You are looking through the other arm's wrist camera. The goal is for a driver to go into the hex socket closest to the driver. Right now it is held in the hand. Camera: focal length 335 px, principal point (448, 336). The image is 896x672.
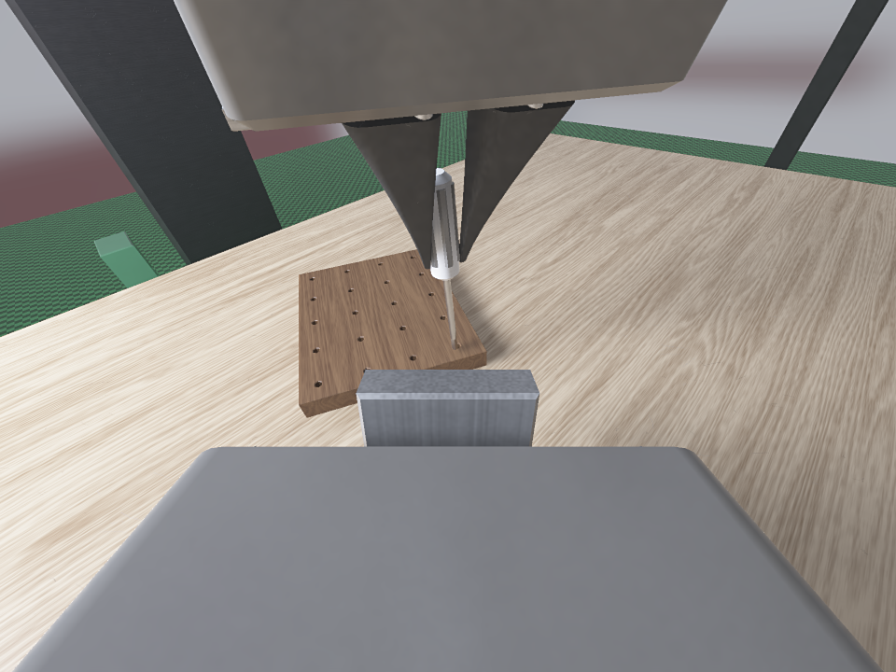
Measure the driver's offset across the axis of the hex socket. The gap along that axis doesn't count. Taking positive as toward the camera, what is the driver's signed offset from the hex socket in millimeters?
+4.8 mm

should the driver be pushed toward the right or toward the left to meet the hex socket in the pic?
toward the right

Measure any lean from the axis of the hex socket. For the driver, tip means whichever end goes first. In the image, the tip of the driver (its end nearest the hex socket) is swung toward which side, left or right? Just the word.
right

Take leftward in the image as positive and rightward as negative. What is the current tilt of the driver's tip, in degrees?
-2°

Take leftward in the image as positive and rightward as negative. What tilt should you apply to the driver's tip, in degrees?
2°
